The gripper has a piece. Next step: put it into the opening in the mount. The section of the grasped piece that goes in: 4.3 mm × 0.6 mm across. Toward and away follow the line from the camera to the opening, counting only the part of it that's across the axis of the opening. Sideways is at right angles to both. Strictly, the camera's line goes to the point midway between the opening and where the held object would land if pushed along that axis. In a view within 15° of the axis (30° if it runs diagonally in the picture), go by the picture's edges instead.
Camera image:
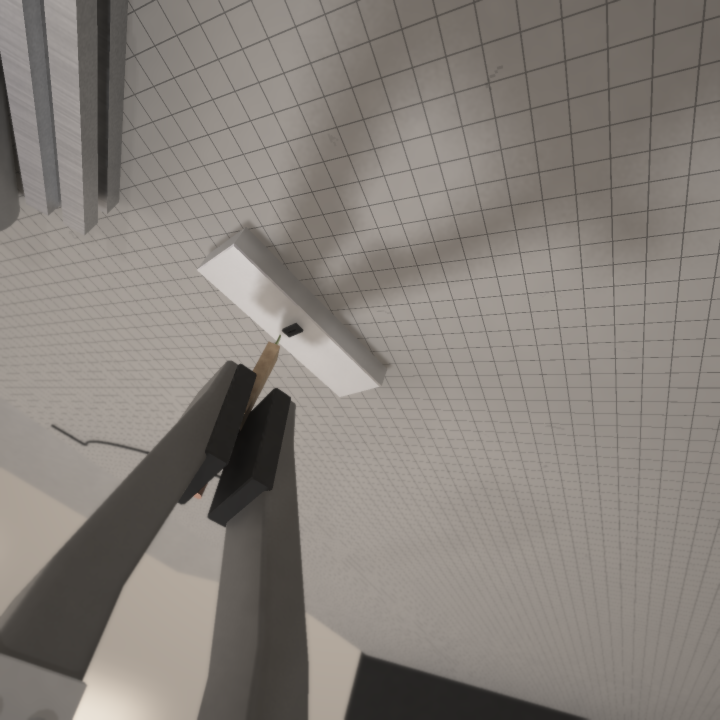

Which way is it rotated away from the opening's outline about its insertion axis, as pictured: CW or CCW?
CCW
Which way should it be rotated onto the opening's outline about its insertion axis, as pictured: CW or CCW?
CW
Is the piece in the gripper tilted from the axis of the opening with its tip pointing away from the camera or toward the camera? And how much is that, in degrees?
0.0°
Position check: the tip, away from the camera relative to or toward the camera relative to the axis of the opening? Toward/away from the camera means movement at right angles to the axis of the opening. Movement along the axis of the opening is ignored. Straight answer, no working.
Away
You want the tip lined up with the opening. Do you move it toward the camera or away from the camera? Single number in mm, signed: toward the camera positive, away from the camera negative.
5
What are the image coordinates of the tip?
(280, 337)
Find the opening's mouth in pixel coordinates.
(291, 331)
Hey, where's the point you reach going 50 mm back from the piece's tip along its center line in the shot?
(221, 447)
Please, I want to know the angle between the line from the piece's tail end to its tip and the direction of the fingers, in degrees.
24.5°
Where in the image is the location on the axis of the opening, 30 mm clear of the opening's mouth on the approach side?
(260, 393)
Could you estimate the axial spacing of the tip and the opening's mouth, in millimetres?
2 mm
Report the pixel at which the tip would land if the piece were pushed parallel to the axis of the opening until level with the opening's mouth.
(281, 334)
